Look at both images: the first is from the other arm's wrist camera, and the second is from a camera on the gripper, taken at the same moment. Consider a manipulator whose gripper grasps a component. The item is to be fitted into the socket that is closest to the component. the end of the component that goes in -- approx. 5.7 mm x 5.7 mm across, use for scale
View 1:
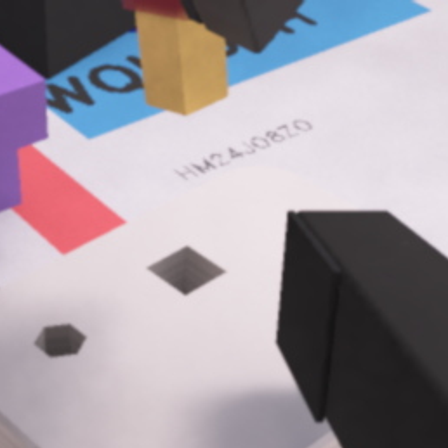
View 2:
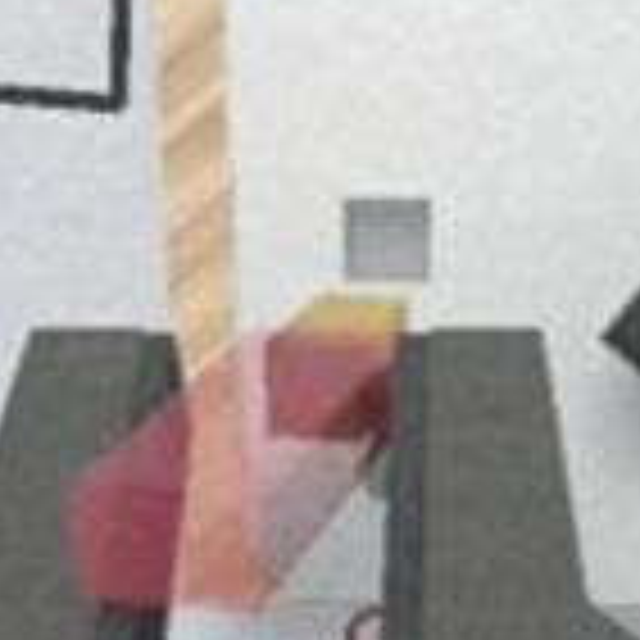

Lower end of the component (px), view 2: (365, 337)
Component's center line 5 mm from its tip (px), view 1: (182, 49)
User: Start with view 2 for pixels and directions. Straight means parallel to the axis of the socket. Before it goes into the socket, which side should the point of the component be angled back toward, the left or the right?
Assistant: It should be angled back toward the left.
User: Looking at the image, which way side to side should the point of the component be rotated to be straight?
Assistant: Left
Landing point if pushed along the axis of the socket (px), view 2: (382, 256)
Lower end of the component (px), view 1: (187, 101)
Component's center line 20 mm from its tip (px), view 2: (269, 438)
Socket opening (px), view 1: (186, 269)
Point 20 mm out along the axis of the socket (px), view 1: (197, 108)
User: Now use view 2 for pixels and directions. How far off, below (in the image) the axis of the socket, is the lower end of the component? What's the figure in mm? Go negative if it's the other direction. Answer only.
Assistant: 1
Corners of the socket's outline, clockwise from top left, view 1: (145, 267), (187, 245), (227, 271), (185, 295)
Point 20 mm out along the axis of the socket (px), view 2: (371, 315)
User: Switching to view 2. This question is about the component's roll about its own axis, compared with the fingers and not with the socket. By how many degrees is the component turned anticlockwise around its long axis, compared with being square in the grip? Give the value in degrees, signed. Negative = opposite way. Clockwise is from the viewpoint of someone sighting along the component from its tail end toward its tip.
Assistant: 0
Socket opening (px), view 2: (386, 241)
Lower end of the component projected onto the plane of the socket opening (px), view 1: (177, 272)
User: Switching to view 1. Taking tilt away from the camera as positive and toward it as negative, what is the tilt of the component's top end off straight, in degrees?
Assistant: +8°
